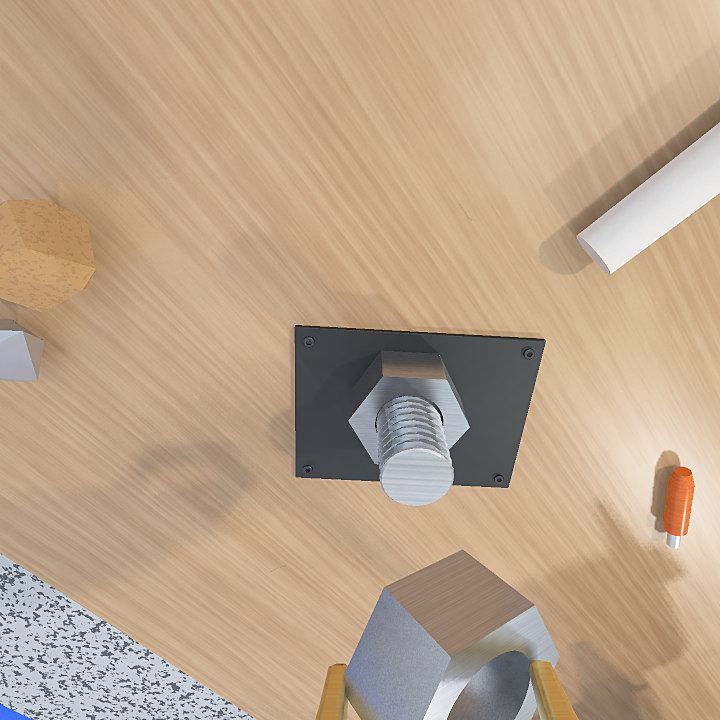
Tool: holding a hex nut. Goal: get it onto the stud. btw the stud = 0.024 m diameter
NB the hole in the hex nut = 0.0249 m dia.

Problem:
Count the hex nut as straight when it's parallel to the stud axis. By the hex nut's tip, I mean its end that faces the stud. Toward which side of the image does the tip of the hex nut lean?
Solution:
Left
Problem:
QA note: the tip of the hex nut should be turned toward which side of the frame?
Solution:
Right
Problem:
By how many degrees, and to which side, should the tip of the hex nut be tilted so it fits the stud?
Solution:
34° to the right
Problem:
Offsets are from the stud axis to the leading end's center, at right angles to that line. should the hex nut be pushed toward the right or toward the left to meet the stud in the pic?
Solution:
toward the right
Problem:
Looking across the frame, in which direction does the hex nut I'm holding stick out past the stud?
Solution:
To the left.
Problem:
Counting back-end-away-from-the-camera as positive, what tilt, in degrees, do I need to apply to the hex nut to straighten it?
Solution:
6 degrees
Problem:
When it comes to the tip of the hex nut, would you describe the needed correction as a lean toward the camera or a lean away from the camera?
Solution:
Toward
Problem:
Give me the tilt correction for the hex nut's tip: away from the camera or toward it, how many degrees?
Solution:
Toward the camera, 6°
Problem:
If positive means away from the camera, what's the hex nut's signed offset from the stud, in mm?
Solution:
+5 mm
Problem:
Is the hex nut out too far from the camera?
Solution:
Yes
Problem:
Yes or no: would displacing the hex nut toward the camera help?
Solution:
Yes
